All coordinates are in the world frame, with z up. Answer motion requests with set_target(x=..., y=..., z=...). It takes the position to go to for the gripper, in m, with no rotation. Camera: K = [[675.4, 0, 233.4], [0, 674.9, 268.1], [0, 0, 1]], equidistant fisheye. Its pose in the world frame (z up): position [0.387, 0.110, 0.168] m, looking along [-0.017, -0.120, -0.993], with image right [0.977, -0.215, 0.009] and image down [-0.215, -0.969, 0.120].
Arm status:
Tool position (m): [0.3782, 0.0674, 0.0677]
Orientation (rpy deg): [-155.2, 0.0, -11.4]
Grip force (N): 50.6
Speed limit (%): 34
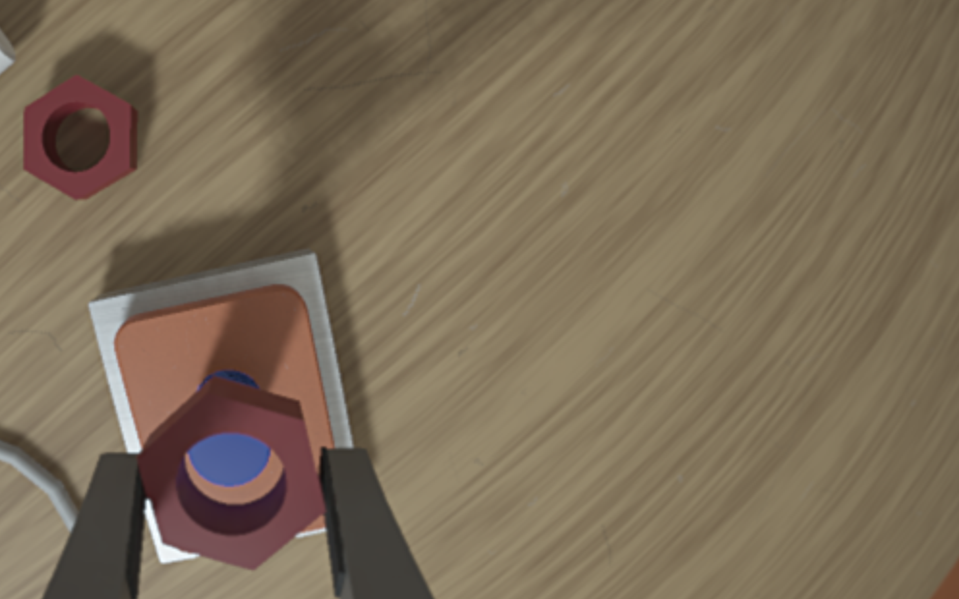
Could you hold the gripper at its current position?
set_target(x=0.3782, y=0.0674, z=0.0677)
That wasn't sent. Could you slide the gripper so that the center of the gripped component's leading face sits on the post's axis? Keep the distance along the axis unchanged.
set_target(x=0.3766, y=0.0641, z=0.0677)
